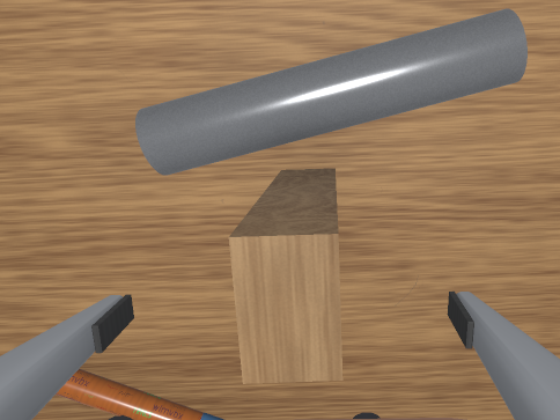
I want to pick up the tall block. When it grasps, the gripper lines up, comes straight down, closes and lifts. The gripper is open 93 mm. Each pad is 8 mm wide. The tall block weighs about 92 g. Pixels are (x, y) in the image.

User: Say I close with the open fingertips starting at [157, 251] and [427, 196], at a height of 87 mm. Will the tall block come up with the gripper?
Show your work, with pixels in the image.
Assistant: Way in: clear.
The fingers overlap it by 25 mm from their tips.
Width at the pads: 30 mm
Once gripped, the pads press on it about 5° from head-on.
Weight: about 92 g
Center of mass: [302, 243], 20 mm horizontally from the middle of where it's gripped
The pads can hold that.
Answer: Yes.
